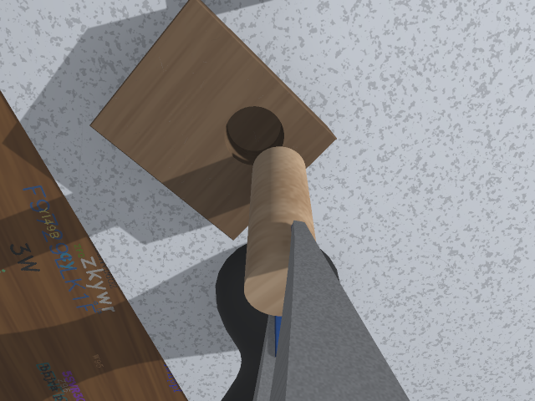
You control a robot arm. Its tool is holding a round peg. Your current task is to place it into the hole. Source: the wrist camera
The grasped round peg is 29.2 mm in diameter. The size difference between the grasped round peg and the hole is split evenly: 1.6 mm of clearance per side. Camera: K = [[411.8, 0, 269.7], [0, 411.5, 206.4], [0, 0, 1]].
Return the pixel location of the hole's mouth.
(254, 136)
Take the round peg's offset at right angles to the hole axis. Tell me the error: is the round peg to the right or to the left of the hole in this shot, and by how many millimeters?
To the right, 11.4 millimeters
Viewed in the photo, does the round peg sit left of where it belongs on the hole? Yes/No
No
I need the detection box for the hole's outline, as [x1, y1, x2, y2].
[224, 106, 283, 165]
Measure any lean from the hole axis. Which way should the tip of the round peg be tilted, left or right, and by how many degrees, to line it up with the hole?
Left, 3 degrees
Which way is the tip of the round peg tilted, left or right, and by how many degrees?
Right, 3 degrees
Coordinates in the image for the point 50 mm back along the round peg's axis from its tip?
(281, 226)
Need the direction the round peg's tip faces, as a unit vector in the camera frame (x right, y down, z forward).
[0.00, -0.57, 0.82]
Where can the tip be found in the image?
(279, 170)
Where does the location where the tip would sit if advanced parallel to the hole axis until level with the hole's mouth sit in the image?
(278, 167)
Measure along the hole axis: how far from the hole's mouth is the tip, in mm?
Hard to tell when looking along the axis: about 0 to 19 mm. A look from the side would help.
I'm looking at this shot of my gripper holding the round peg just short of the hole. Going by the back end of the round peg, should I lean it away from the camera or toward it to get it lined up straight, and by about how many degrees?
Toward the camera, 12°
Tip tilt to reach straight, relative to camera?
12° away from the camera.
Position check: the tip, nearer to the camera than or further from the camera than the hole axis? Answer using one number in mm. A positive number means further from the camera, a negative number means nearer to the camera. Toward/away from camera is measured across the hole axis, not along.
19.1
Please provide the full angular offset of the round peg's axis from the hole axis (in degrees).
12 deg
